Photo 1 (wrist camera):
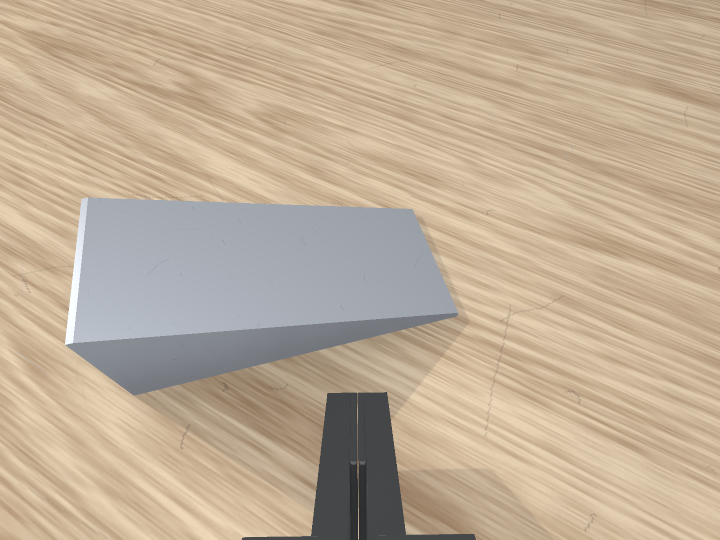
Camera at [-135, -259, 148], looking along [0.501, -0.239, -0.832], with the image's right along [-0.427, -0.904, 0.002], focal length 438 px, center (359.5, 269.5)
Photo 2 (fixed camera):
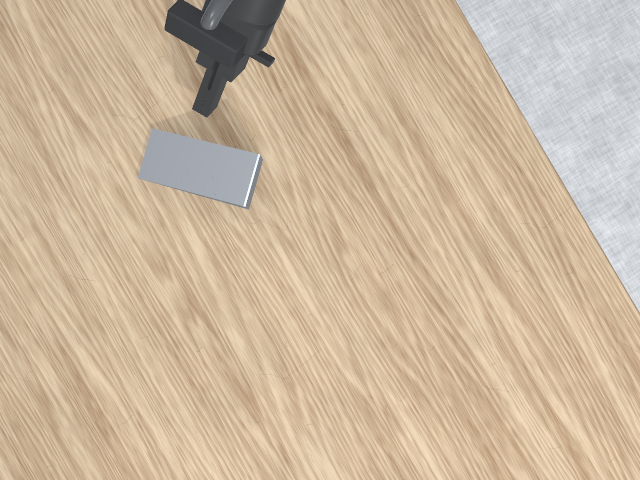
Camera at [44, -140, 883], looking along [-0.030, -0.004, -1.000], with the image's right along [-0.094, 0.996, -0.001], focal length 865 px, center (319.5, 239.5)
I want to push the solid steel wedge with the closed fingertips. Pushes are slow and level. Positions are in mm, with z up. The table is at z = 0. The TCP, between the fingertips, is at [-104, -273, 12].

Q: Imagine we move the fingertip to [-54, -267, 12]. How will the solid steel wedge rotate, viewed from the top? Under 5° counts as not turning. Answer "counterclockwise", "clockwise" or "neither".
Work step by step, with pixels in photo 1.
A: The push goes from [357, 426] to [281, 301].
In photo 1, it goes mostly up.
The center of mass is at [239, 282].
The push's line passes right of the center of mass.
Pushing up, right of the center of mass, turns it counterclockwise.
Answer: counterclockwise

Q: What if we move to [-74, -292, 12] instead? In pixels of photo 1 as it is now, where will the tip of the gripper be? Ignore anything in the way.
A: [371, 321]

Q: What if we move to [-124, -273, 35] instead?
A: [393, 481]

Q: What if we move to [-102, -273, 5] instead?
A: [354, 427]

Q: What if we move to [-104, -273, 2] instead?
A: [357, 434]
